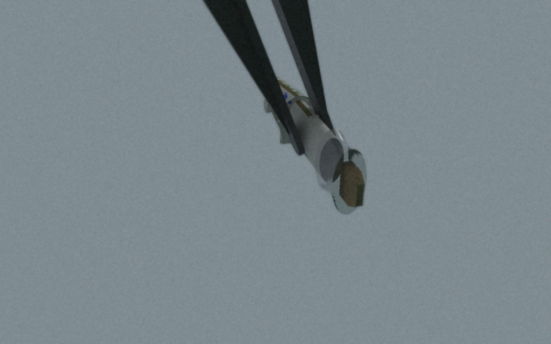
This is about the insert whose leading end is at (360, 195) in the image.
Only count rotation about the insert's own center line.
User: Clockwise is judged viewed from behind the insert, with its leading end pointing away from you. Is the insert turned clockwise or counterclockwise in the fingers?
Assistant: Counterclockwise

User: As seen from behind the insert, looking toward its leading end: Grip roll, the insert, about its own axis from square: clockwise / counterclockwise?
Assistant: Counterclockwise

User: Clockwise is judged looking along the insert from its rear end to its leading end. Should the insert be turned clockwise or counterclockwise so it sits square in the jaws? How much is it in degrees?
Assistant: 18.6 deg clockwise

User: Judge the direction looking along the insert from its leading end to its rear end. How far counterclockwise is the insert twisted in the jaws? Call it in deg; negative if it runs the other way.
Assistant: -18.6
